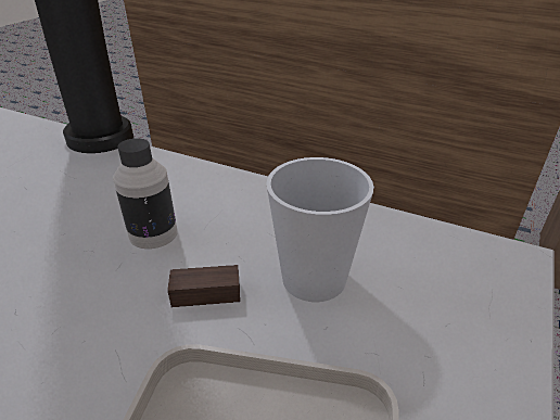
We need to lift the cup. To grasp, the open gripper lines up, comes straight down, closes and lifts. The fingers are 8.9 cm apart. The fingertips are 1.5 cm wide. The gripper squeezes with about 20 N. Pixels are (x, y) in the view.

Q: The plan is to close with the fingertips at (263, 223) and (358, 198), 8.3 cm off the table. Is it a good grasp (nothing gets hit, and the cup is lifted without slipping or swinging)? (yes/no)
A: no
